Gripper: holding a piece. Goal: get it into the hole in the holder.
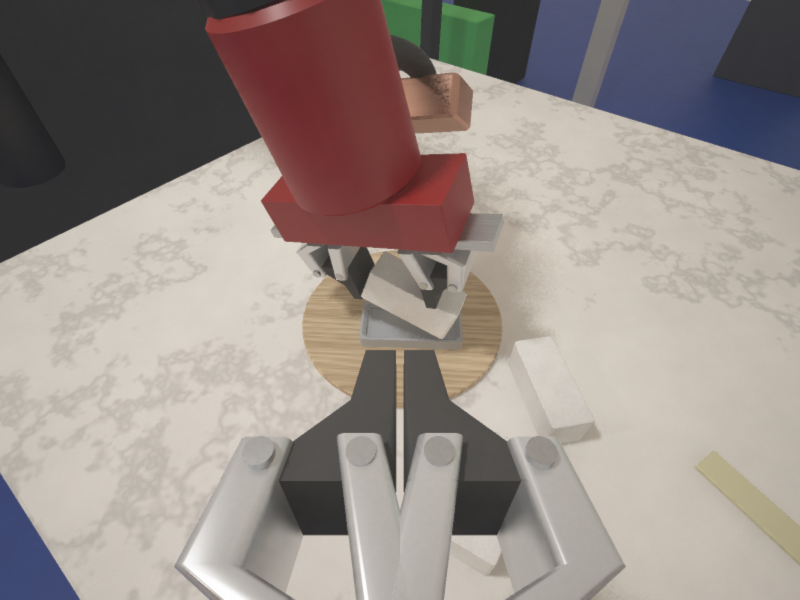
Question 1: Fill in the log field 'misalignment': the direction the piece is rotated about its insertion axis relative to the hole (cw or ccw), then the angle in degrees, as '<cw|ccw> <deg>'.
cw 19
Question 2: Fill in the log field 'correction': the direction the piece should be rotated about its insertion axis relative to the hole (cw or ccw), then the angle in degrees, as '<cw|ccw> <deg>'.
ccw 19
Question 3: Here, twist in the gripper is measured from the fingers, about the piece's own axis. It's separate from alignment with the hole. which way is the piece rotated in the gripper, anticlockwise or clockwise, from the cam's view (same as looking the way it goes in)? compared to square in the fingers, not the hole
anticlockwise
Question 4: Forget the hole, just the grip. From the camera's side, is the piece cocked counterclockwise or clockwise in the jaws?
counterclockwise
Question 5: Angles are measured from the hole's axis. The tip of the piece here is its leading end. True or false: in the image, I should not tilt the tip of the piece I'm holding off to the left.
True
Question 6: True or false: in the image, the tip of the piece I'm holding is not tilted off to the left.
False
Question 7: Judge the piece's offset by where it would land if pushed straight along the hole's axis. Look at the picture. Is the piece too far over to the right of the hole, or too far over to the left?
left
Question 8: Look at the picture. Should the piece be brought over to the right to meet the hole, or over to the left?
right
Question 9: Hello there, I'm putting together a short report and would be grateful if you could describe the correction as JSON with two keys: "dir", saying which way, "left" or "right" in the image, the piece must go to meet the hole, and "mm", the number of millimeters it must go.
{"dir": "right", "mm": 2.4}
